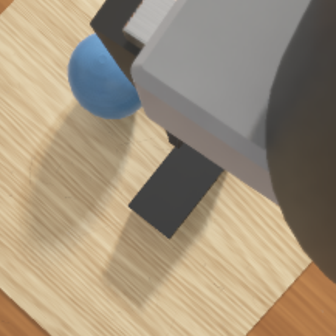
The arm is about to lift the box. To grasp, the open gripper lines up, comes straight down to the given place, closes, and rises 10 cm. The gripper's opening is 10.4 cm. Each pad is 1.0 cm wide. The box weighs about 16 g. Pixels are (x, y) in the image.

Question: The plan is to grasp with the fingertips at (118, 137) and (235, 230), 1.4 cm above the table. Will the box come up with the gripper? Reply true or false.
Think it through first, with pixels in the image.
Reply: Way in: clear.
The fingers overlap it by 1.1 cm from their tips.
Width at the pads: 3.4 cm
Once gripped, the pads press on it head-on.
Weight: about 16 g
Center of mass: (182, 182), 0.4 cm horizontally from the middle of where it's gripped
The pads can hold that.
Answer: true
